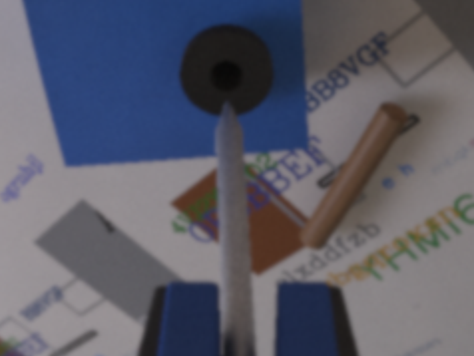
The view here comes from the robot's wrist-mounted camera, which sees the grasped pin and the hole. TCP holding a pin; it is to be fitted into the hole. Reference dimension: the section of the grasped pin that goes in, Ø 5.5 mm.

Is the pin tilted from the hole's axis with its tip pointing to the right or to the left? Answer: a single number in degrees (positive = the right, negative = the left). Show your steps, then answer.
Tip at x=227, y=101
50 mm back along its center line: x=238, y=319
If it were straight, that would be at x=222, y=262
The difference has a component of 19.2 px to the right
At about 6.3 px/mm, that's 19.2 / 6.3 = 3.0 mm
Its tail end leans asin(3.0 / 50) = 3° that way, so its tip points to the left
So: -3
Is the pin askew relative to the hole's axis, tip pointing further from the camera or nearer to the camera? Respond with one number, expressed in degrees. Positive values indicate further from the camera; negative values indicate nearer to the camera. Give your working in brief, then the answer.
If it were straight, the pin would be seen about 29° from end-on
It's seen about 47° from end-on
Its tail end leans 47 - 29 = 18° further from the camera, so its tip points nearer to the camera
So: -18
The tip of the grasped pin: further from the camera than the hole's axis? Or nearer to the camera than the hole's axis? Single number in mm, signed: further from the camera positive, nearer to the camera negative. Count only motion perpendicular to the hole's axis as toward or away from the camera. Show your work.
Tip at x=227, y=101, hole at x=226, y=76
Gap along the axis ≈ 10.7 mm
Pushed straight in, it lands at x=228, y=79
Its miss has a component of 3.2 px further from the camera
Scale that way ≈ 3.89 px/mm
Offset = 3.2 / 3.89 = 0.8 mm
So: +0.8
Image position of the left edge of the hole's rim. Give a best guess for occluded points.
x=209, y=75
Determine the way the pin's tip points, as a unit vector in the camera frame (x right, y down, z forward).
[-0.04, -0.74, 0.67]
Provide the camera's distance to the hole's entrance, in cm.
14.5 cm
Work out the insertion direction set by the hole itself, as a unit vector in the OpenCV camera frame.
[0.01, -0.48, 0.88]
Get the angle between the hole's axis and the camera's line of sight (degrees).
26 degrees
